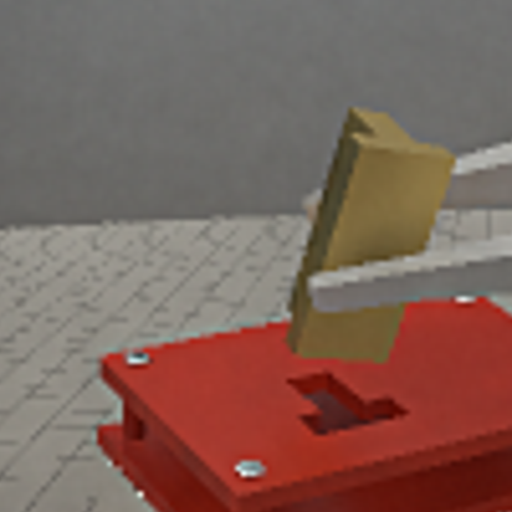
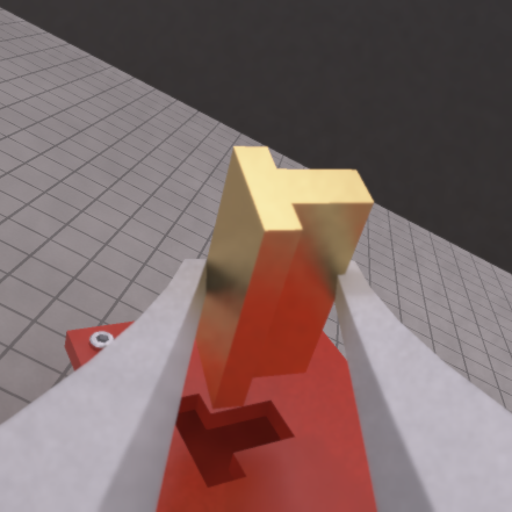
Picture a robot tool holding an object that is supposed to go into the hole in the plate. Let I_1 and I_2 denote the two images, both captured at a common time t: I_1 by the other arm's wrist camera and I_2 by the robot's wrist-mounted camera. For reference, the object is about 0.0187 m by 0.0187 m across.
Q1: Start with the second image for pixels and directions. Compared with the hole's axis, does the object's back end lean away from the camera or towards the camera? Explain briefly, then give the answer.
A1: Tip at x=251, y=359
30 mm back along its center line: x=290, y=240
If it were straight, that would be at x=291, y=219
The difference has a component of 16.9 px towards the camera
At about 3.06 px/mm, that's 16.9 / 3.06 = 5.5 mm
Its back end leans asin(5.5 / 30) = 11° that way, so its tip points away from the camera
=> towards
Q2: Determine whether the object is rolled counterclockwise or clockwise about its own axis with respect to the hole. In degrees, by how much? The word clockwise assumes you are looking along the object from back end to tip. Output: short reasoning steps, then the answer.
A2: Across its tip, its midline runs from x=201, y=364 to x=299, y=355
Matched to the hole, that would run from x=204, y=372 to x=296, y=348
So it's rolled about 11° clockwise
=> 11° clockwise
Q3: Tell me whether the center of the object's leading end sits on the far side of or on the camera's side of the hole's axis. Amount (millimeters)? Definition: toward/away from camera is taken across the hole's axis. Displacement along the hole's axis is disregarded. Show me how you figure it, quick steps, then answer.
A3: The second image: tip at x=251, y=359, hole at x=235, y=429
The first image: tip at x=322, y=334, hole at x=335, y=399
Let g be the gap along the axis, d the offset away from the second image's camera, and s the offset to the right in the second image
s ≈ -0.6 mm
In the second image it looks 12.3 mm out along the axis: 0.71 g + 0.7 d = 12.3
In the first image it looks -3.7 mm across the axis (right is positive): -1.0 d + 0.04 s = -3.7
Solving: g = 13.7 mm, d = 3.7 mm
=> 3.7 mm to the far side
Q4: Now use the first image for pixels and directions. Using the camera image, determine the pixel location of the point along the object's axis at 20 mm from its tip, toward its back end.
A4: x=353, y=237
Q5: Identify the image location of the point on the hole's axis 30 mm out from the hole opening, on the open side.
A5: x=351, y=254
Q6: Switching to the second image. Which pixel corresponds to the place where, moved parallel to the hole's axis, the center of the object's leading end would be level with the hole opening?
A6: x=236, y=414
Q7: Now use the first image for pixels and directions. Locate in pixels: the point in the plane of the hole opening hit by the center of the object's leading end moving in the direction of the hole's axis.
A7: x=316, y=398
